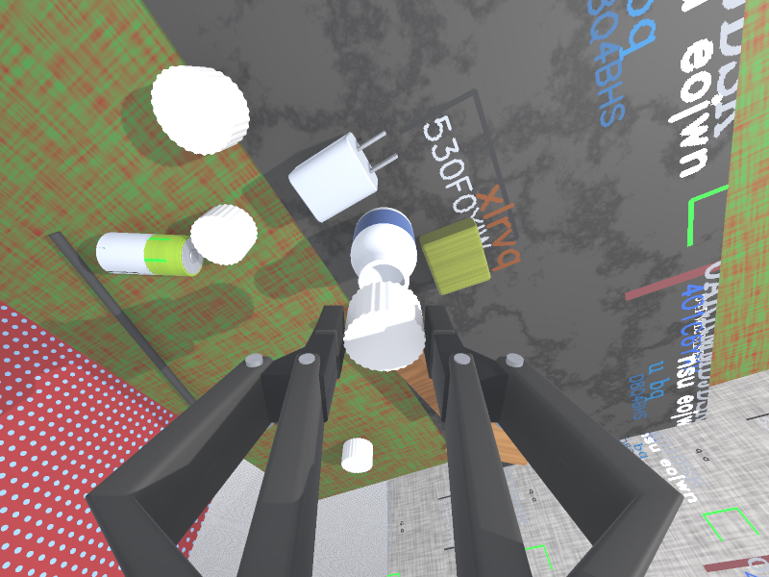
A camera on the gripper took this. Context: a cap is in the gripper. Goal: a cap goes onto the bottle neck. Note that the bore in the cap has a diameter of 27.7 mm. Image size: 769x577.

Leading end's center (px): (384, 312)
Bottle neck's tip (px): (383, 282)
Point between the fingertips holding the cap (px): (384, 327)
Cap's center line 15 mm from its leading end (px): (384, 334)
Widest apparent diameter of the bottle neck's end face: 49 px
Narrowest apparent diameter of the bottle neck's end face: 41 px
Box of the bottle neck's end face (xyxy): [359, 261, 408, 302]
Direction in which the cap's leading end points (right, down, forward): [0.00, -0.55, 0.84]
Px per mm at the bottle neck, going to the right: 2.0
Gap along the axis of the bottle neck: 23.8 mm
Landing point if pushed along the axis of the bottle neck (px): (384, 283)
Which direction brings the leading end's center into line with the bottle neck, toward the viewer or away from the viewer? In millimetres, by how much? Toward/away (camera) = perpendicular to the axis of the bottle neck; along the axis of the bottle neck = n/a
0.4 mm toward
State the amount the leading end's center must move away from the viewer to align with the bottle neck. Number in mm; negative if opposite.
-0.4
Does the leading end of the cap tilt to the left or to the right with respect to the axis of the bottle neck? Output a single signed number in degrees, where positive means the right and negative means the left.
0.2
